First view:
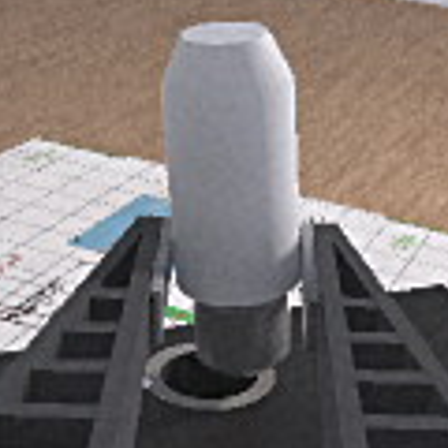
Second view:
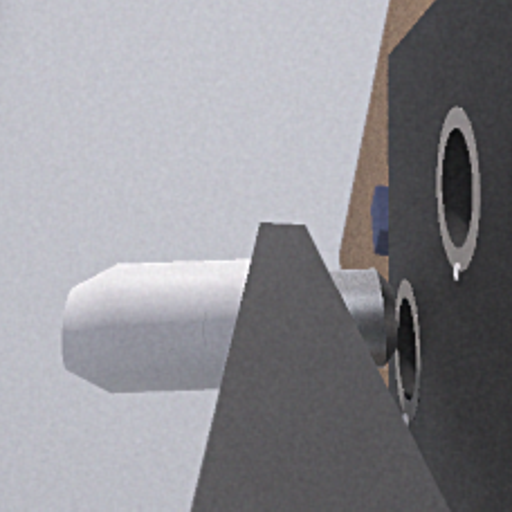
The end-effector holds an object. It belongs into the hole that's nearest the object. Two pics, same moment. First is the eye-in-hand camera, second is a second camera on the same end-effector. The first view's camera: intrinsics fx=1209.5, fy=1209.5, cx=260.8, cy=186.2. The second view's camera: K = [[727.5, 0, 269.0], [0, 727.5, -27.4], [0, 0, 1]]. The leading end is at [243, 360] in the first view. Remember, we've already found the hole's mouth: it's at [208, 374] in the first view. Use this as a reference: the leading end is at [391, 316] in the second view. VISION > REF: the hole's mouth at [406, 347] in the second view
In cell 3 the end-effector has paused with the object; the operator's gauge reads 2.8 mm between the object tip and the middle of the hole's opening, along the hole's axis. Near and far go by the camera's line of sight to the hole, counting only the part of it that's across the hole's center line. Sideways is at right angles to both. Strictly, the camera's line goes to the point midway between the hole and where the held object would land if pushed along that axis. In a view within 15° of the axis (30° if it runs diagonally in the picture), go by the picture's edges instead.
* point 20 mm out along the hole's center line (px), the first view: [212, 255]
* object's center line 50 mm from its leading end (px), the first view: [224, 42]
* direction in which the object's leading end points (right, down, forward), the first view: [0.05, 0.93, 0.37]
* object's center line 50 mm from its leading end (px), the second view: [81, 327]
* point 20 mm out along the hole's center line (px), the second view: [283, 341]
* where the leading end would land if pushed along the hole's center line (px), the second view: [409, 317]
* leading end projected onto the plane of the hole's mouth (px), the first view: [242, 376]

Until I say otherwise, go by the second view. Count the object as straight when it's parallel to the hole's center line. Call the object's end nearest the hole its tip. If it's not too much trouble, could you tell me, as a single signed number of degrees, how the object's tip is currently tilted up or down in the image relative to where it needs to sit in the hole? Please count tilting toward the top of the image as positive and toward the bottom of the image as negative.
+5°

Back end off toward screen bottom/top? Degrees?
Toward screen bottom, 5°

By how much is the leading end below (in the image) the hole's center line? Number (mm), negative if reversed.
-4.4

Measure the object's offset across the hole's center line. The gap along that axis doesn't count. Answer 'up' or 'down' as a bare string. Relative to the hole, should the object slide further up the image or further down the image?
down

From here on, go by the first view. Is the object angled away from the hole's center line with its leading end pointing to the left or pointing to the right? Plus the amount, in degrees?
right, 5°

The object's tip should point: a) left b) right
a
